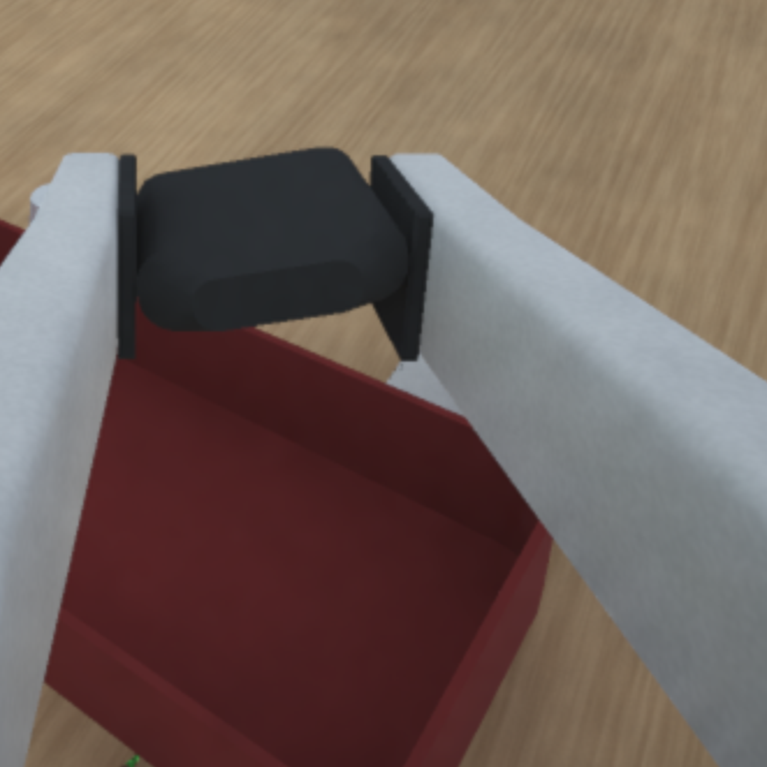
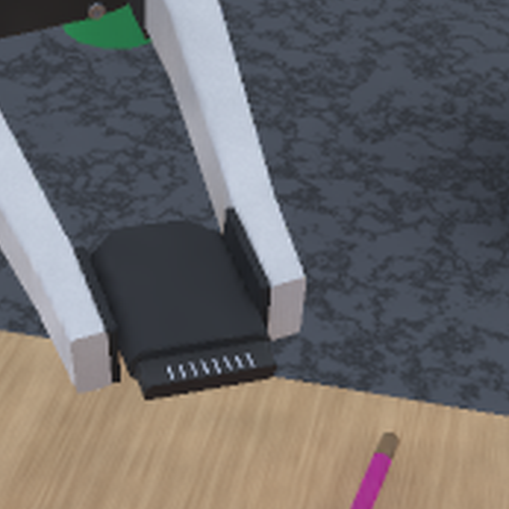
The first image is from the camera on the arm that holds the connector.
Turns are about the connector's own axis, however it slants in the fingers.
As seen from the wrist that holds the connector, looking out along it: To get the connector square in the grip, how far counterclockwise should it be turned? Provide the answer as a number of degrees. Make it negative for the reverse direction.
-10.0
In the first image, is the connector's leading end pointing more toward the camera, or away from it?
Away
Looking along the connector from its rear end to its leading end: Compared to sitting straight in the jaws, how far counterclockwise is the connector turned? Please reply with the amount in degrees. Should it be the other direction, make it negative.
10.0
